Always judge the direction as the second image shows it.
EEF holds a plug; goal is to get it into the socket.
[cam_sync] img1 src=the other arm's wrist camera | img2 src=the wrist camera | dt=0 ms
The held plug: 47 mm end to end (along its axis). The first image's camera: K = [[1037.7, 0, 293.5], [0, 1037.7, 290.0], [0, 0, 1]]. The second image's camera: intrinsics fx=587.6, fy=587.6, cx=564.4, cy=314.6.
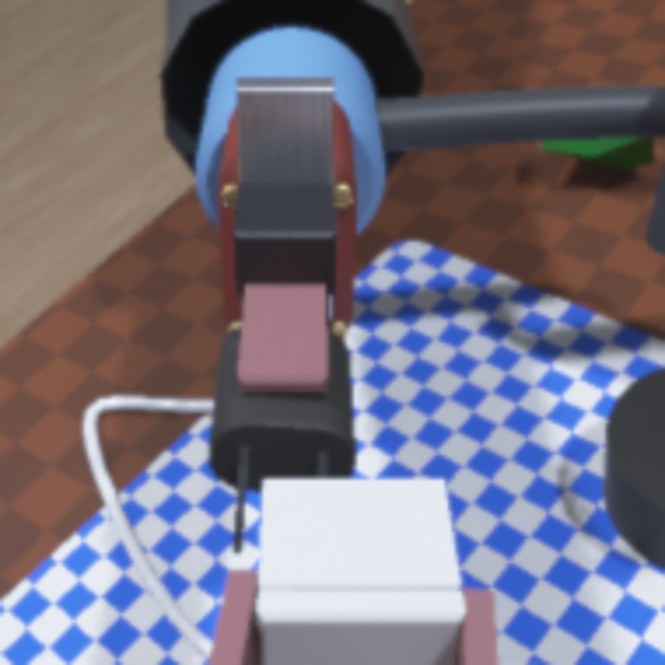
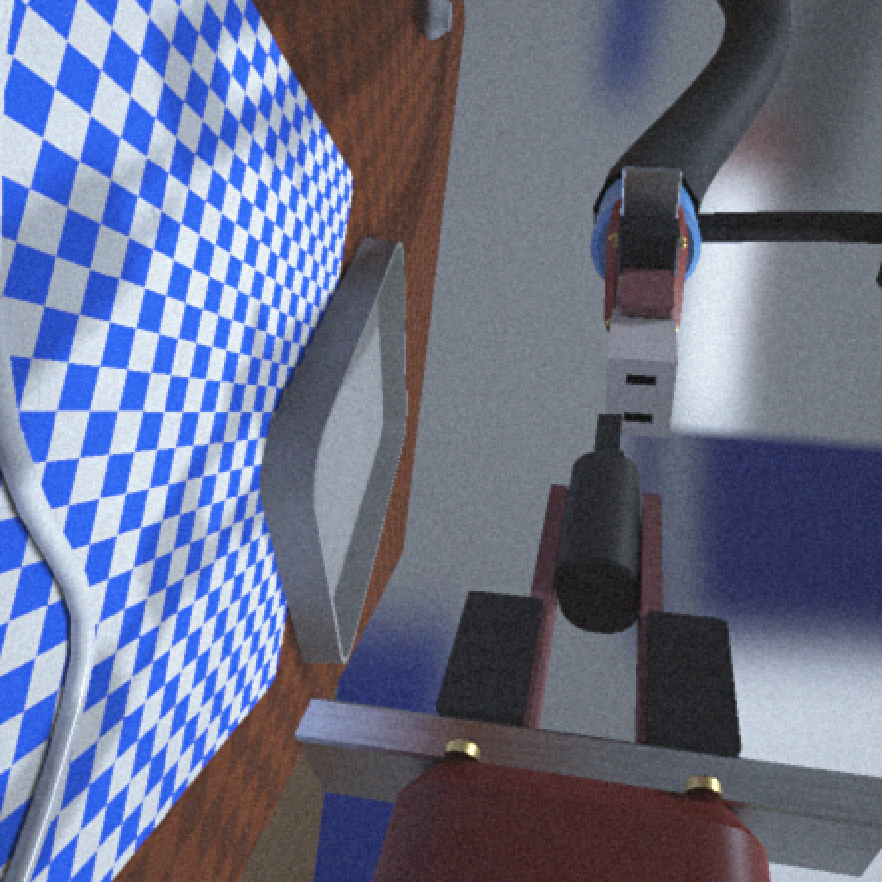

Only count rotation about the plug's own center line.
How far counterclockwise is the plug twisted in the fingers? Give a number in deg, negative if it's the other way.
5.1
